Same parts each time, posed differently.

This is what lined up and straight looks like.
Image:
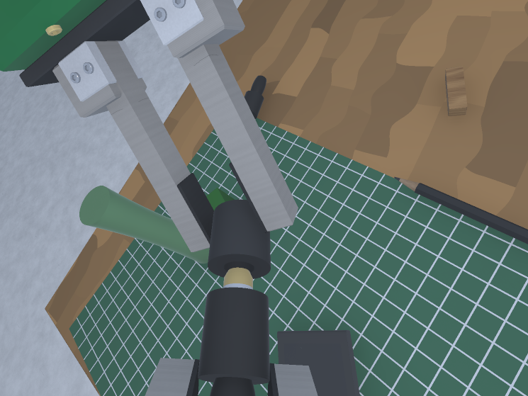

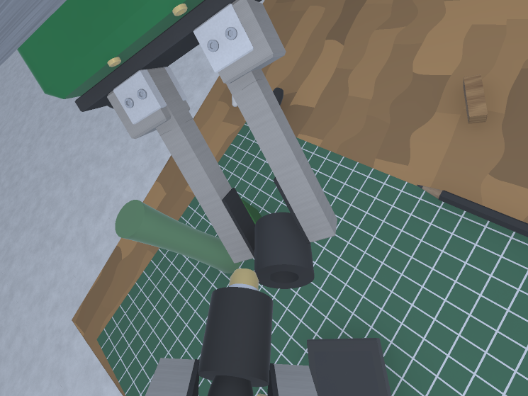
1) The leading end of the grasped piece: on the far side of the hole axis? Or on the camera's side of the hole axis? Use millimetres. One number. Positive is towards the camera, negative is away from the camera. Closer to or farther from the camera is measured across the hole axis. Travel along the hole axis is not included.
9.6
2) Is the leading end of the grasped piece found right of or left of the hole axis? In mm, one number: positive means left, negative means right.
15.7
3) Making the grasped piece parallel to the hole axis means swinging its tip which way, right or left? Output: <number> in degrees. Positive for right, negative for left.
-4
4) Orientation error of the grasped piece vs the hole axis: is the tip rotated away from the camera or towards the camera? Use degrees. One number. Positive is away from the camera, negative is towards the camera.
0
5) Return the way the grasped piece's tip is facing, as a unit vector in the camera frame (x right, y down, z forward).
[0.12, -0.73, 0.67]

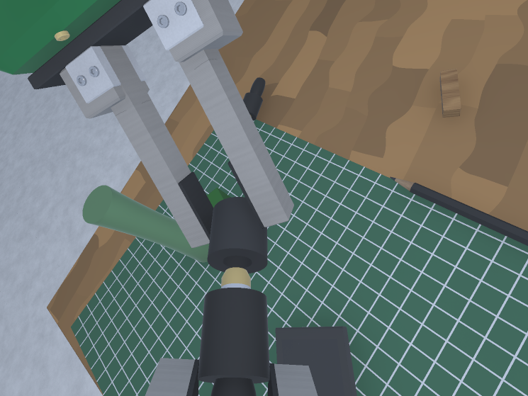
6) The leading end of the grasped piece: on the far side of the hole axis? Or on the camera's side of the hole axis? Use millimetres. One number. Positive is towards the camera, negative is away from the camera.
4.3
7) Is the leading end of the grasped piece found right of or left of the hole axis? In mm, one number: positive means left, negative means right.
0.3
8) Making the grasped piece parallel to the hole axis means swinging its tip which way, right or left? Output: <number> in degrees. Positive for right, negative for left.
2
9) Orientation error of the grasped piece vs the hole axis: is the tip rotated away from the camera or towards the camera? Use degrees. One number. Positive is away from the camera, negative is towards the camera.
-1
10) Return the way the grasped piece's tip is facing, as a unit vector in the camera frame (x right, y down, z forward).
[0.01, -0.76, 0.65]

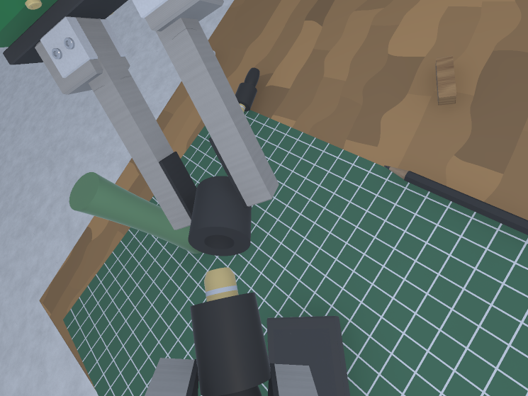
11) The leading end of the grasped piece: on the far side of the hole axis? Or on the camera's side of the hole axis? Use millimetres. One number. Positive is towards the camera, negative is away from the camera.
3.9
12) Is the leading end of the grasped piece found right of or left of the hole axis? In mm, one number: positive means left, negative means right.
-0.6
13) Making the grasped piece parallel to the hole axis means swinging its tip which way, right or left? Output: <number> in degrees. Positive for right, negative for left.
15
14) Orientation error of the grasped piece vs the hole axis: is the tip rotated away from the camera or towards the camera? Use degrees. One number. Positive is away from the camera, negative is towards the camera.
-15
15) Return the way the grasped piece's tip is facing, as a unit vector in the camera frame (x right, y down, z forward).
[-0.20, -0.89, 0.42]

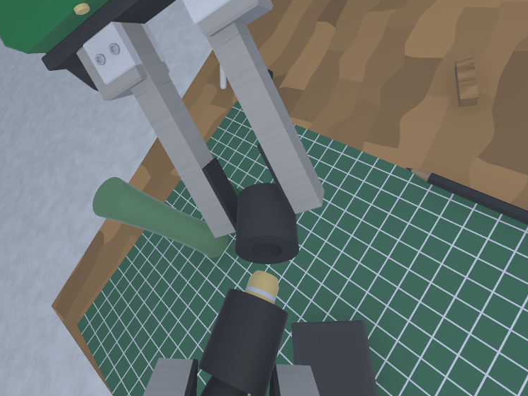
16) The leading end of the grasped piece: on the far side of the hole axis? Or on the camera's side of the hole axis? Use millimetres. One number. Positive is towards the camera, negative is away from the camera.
-0.3
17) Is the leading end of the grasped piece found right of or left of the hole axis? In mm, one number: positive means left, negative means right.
0.2
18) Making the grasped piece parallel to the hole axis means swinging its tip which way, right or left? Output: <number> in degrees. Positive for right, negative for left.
-20
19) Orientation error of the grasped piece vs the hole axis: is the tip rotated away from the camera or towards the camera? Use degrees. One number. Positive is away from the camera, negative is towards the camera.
-8
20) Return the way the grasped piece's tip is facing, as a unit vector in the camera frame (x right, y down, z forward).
[0.37, -0.79, 0.49]

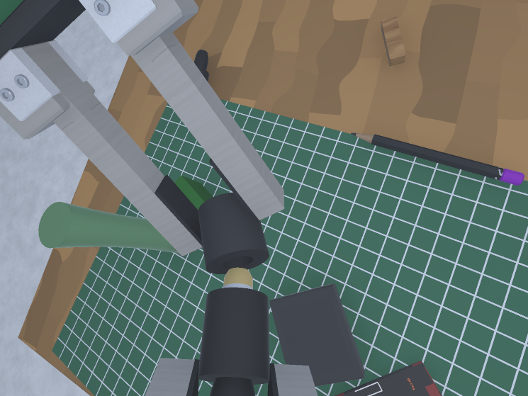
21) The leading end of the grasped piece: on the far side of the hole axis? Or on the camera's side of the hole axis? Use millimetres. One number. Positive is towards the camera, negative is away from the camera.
-3.9
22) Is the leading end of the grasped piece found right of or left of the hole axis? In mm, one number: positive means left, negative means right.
0.4
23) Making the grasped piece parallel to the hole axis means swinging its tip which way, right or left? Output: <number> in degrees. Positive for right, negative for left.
-14
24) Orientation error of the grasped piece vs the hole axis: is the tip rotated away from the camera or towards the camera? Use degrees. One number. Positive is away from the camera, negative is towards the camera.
6
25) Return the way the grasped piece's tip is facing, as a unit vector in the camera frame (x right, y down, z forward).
[0.04, -0.75, 0.66]

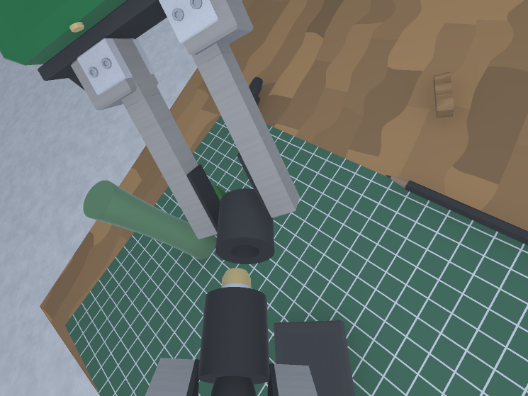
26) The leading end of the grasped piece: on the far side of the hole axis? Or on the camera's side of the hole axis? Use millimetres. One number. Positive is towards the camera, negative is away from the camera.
3.1
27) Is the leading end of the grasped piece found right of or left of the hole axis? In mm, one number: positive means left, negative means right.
3.1
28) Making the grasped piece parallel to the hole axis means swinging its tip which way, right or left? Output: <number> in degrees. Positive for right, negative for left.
1
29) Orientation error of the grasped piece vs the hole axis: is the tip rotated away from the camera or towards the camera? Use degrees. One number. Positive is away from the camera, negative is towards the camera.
1
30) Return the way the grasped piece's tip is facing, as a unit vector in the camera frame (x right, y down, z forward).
[0.01, -0.73, 0.68]

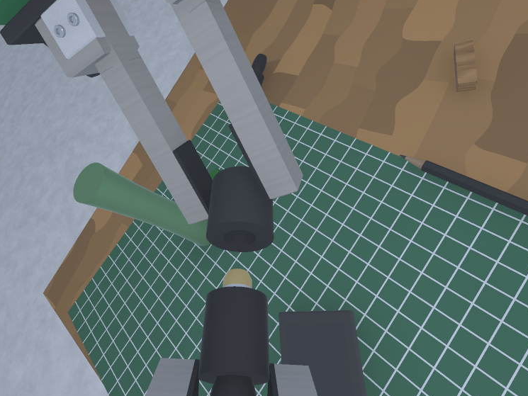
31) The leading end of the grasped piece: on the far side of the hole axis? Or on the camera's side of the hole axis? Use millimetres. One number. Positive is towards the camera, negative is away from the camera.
-17.1
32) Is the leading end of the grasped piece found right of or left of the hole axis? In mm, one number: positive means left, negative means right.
0.1
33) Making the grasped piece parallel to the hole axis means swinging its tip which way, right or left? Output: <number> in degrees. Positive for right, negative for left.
1
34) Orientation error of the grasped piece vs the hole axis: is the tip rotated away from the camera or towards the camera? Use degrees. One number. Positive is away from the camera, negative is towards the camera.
5
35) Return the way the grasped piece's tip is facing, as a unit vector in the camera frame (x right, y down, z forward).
[0.03, -0.71, 0.70]
